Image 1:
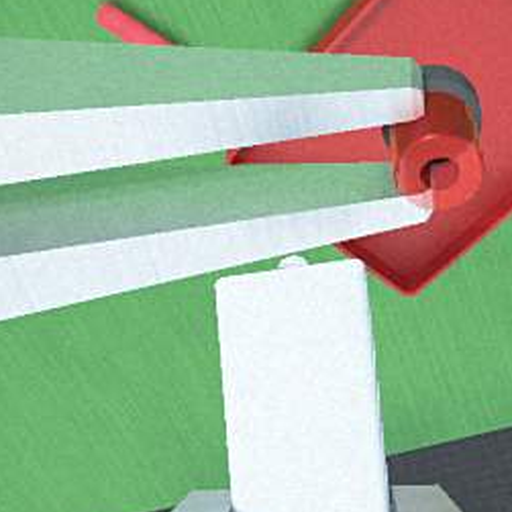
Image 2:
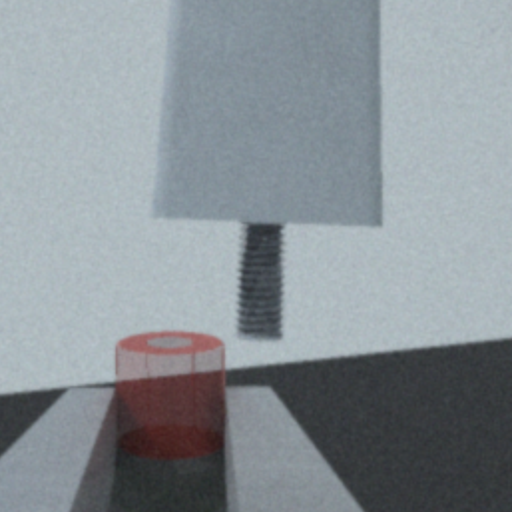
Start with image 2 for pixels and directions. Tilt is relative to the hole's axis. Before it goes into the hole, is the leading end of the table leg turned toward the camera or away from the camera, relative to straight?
toward
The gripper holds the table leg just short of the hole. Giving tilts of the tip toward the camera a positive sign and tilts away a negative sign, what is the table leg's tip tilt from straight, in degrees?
+4°
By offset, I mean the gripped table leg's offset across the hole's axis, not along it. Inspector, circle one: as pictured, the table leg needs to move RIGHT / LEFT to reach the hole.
Left
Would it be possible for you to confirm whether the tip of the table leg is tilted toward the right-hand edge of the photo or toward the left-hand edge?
It is tilted toward the left-hand edge.
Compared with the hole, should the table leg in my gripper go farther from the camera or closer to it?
It should go farther from the camera.
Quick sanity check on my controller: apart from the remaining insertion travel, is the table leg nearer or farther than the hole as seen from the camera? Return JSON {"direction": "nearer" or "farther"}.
{"direction": "nearer"}
